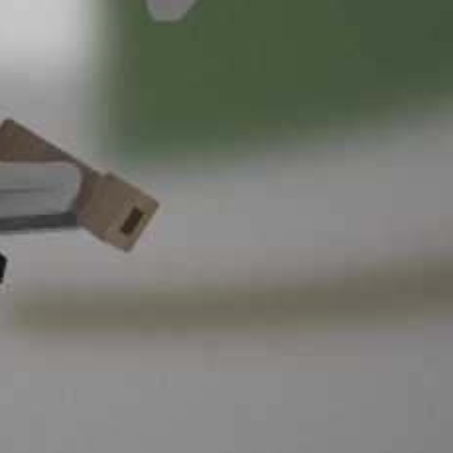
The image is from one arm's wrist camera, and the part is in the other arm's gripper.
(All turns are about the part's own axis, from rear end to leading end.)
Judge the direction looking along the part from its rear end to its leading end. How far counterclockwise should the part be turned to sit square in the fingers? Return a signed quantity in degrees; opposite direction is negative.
11
